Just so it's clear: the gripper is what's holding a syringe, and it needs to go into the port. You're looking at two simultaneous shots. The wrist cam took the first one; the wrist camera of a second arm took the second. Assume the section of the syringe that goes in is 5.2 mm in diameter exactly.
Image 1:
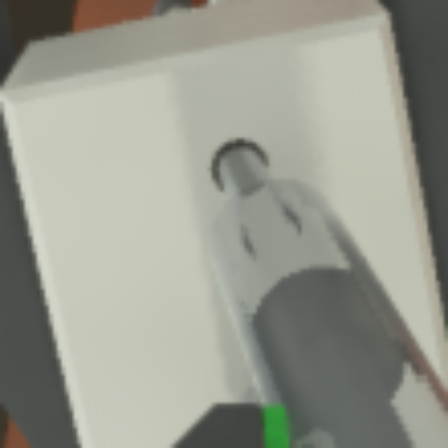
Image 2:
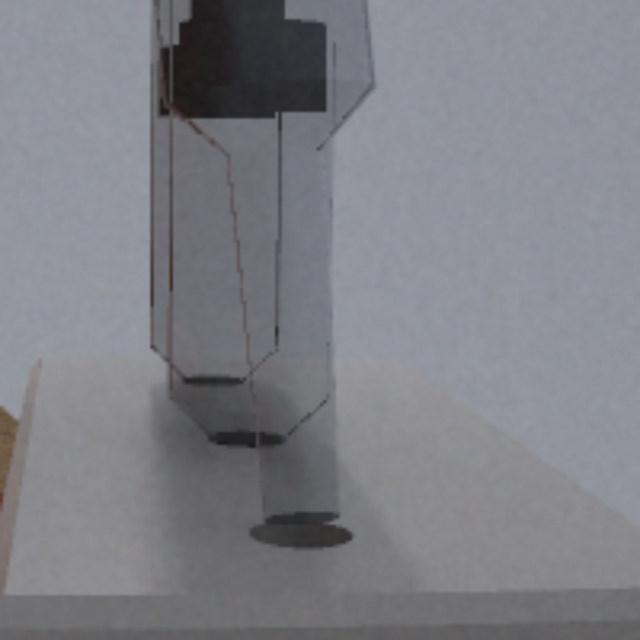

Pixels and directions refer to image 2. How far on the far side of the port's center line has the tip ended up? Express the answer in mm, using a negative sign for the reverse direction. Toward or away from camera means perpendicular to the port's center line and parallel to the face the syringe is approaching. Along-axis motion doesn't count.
-0.2
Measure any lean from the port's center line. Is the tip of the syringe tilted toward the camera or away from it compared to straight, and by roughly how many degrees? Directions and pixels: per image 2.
Toward the camera, 5°
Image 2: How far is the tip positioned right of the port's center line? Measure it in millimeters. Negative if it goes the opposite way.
0.0
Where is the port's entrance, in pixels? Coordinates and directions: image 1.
[240, 168]
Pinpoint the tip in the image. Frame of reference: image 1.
[240, 168]
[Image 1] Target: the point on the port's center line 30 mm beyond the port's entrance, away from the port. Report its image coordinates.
[252, 242]
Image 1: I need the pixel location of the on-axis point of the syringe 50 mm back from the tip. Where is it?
[336, 368]
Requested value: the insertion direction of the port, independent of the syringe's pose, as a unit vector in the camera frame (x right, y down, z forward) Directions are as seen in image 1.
[0.01, -0.25, 0.97]
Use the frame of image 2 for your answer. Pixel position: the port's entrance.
[301, 534]
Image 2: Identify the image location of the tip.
[302, 518]
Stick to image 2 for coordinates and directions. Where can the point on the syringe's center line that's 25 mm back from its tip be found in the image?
[265, 55]
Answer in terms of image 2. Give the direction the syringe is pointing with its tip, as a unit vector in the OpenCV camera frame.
[0.08, 0.99, 0.11]
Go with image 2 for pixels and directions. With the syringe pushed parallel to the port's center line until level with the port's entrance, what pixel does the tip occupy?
[301, 534]
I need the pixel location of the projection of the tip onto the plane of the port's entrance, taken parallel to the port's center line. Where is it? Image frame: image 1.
[240, 166]
